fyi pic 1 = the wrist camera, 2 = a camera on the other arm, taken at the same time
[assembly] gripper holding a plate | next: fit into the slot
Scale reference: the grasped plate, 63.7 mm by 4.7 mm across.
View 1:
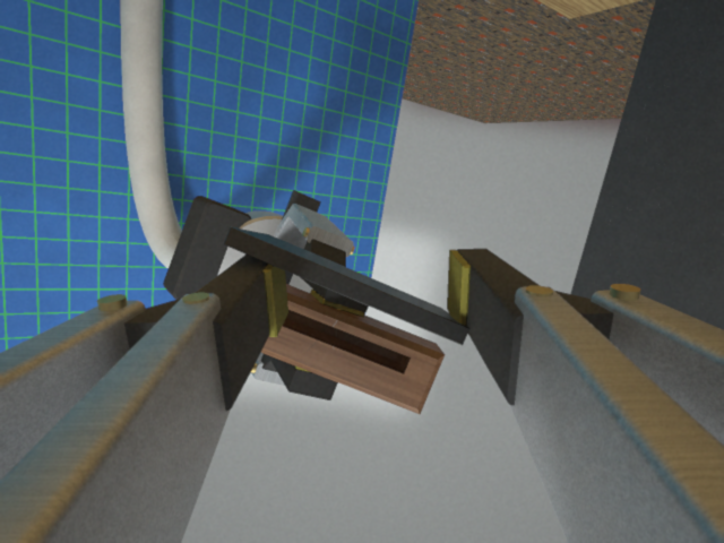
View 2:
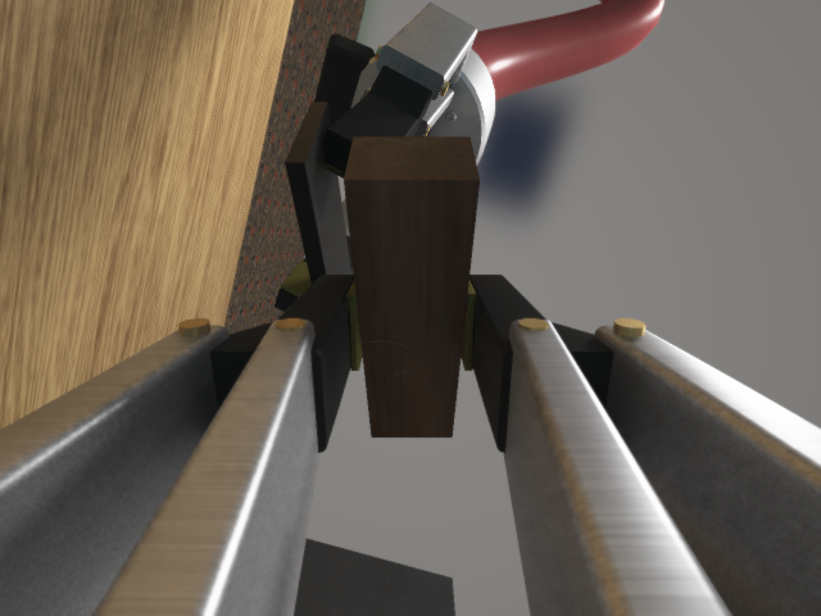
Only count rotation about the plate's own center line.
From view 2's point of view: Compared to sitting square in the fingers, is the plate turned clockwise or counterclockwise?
Counterclockwise
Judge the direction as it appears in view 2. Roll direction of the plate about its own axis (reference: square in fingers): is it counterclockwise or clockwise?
Counterclockwise
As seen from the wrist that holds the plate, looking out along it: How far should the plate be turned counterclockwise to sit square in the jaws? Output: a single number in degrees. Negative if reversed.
24
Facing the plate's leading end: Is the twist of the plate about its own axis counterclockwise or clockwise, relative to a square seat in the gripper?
Counterclockwise
